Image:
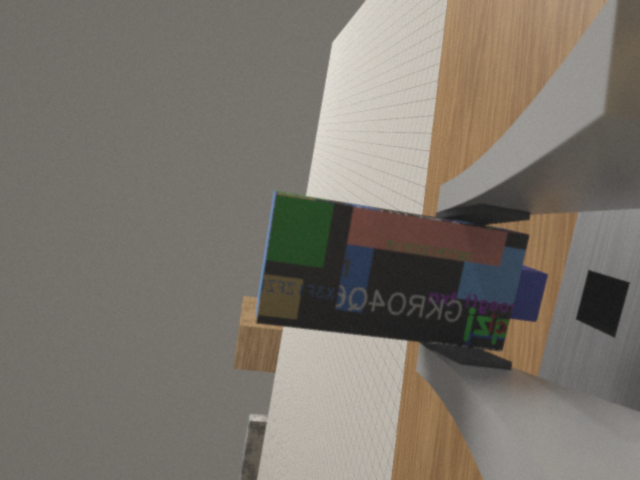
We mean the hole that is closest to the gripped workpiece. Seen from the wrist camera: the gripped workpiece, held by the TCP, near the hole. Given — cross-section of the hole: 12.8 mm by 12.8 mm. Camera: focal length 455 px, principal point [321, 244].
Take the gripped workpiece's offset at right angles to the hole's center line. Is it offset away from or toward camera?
Away

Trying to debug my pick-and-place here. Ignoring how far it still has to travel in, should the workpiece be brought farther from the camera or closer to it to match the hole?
Closer

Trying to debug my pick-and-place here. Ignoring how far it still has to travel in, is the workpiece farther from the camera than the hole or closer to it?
Farther

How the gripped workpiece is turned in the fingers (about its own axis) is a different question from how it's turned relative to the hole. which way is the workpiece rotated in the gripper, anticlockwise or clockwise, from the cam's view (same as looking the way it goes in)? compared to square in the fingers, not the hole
clockwise

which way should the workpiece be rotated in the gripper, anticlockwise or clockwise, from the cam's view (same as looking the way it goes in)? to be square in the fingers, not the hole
anticlockwise

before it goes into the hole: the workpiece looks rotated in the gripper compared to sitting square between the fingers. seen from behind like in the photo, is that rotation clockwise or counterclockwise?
clockwise
